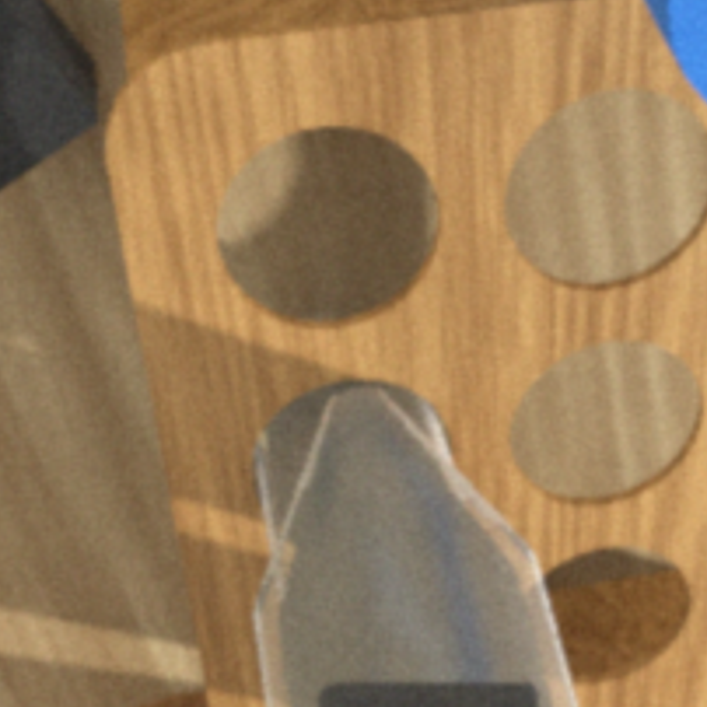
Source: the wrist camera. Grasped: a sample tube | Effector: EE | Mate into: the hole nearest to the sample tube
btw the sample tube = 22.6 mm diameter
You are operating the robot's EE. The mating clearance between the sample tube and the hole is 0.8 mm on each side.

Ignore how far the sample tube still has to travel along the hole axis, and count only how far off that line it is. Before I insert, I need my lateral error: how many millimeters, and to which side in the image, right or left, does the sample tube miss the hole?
2 mm, left
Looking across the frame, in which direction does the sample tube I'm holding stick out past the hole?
To the left.
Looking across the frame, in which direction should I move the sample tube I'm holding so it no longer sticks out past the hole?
To the right.
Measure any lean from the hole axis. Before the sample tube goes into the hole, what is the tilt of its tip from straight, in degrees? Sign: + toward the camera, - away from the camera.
+14°
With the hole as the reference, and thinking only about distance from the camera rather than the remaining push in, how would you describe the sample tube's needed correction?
Further from the camera
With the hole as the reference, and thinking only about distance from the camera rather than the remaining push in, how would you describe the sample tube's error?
Closer to the camera than the target
